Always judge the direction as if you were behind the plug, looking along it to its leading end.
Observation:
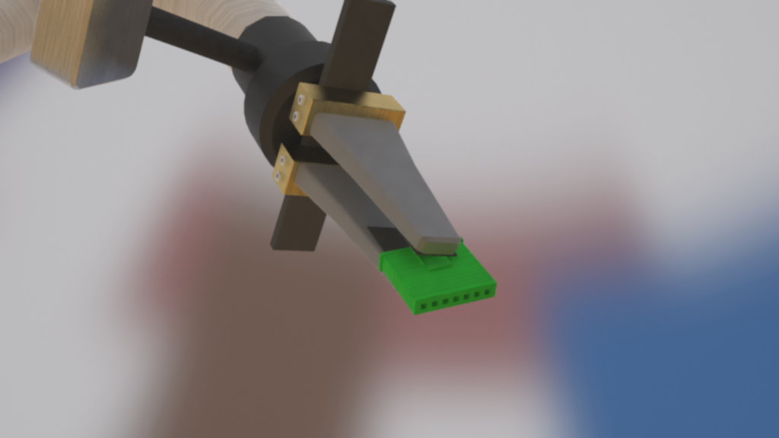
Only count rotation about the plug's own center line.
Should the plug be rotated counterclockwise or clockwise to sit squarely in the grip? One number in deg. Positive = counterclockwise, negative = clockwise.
+15
